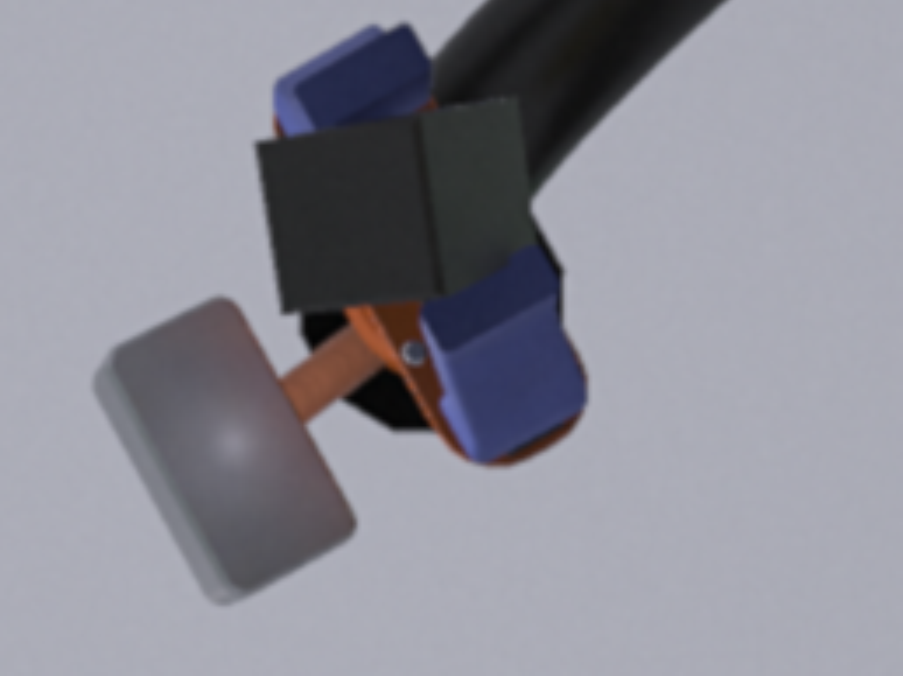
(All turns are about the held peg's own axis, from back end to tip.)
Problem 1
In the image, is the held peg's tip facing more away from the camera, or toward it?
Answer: toward
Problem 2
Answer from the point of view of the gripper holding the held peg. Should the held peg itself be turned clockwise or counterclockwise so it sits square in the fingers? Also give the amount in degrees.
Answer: clockwise, 24°
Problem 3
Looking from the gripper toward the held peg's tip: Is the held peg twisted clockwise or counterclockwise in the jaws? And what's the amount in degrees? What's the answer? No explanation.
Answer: counterclockwise, 24°
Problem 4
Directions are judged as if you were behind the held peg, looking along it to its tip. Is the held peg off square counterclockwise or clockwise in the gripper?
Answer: counterclockwise
